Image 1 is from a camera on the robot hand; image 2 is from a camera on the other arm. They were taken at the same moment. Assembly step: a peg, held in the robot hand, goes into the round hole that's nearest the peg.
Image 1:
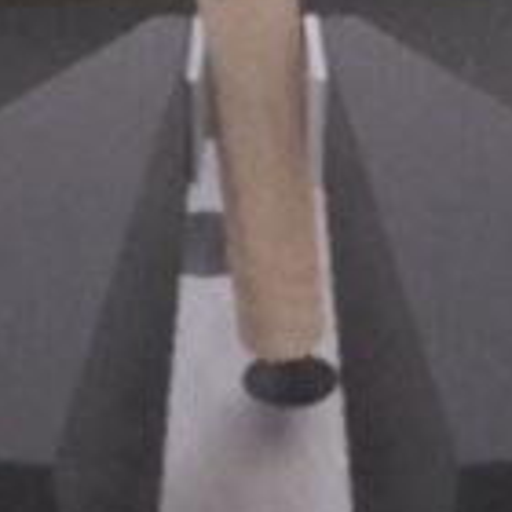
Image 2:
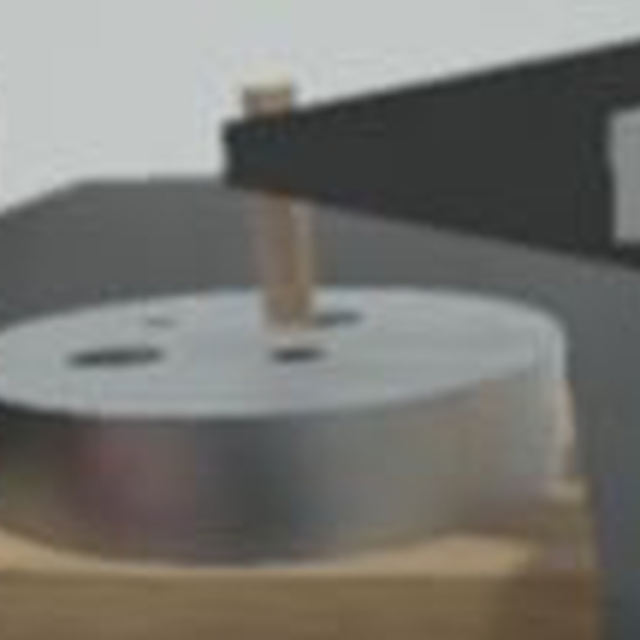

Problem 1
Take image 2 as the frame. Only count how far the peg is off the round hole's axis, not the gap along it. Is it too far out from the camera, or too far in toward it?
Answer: Too far in toward the camera, 1 mm.

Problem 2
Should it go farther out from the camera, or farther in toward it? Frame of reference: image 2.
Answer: Farther out from the camera, 1 mm.

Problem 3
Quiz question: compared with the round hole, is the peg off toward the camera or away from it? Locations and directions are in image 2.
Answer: Toward it

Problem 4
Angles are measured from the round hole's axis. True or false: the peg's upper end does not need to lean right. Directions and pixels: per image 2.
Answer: false

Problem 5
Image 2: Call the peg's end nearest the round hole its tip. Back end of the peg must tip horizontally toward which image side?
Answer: Right

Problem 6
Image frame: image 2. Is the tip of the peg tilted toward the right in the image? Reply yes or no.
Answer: yes

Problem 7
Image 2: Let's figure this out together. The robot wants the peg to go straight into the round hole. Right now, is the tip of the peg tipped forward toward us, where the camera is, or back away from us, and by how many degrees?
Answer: Back away from us, 5 degrees.

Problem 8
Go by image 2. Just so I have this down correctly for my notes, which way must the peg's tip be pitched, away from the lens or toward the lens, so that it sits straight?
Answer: Toward

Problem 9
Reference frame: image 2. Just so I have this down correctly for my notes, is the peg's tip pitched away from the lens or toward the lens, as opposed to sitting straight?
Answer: Away
